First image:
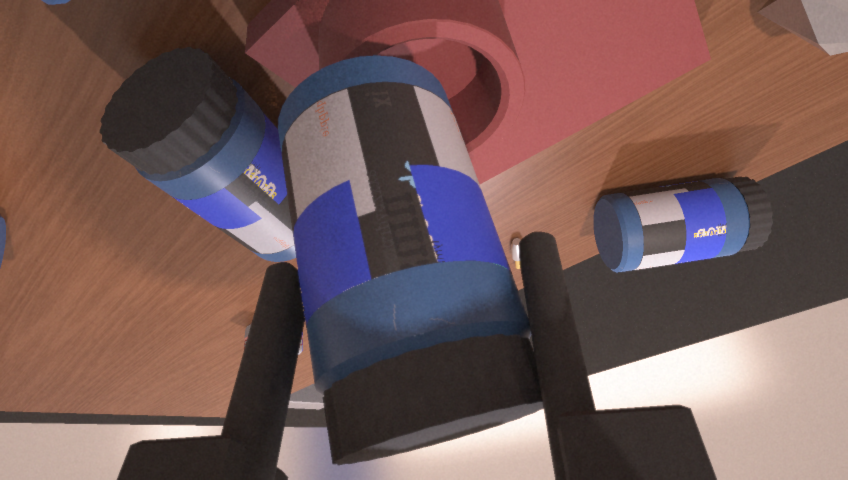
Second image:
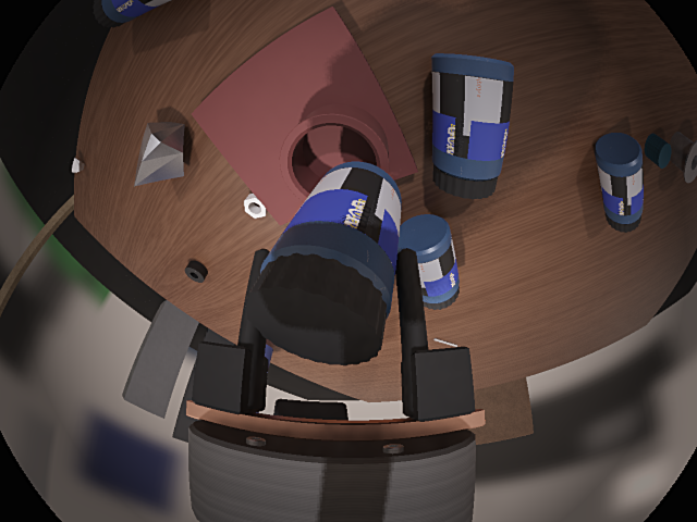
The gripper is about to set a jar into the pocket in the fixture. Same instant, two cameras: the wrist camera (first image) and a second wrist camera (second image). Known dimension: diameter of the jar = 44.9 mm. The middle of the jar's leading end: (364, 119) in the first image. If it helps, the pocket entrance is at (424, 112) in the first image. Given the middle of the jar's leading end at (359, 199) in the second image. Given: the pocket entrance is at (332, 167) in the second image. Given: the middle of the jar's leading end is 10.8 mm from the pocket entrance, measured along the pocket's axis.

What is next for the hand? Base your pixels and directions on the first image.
Swing the jar's back end 6 deg to the left and 3 deg nearer to the camera, pivoting on its leading end. Move the jar 16.9 mm to the right and 11.1 mm further from the camera. Then guide it straight in.
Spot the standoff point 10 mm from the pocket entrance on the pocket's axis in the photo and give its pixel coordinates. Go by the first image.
(429, 137)
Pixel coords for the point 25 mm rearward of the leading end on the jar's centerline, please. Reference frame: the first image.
(384, 196)
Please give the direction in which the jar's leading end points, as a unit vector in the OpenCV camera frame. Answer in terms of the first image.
[-0.25, -0.86, 0.44]
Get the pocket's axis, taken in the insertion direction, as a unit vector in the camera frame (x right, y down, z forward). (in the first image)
[-0.13, -0.86, 0.50]
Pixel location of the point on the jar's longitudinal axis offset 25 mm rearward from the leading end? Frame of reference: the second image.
(349, 226)
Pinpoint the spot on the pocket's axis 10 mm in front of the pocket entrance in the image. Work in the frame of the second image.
(329, 176)
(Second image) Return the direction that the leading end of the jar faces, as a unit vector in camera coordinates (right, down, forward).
[0.20, -0.67, 0.71]
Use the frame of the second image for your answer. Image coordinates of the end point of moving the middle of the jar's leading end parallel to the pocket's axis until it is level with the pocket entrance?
(360, 189)
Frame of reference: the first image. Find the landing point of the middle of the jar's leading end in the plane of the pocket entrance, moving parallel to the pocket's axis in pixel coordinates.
(362, 91)
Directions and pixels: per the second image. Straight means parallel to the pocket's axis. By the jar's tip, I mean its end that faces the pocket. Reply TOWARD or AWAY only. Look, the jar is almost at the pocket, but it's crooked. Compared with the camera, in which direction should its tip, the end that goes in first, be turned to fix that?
TOWARD
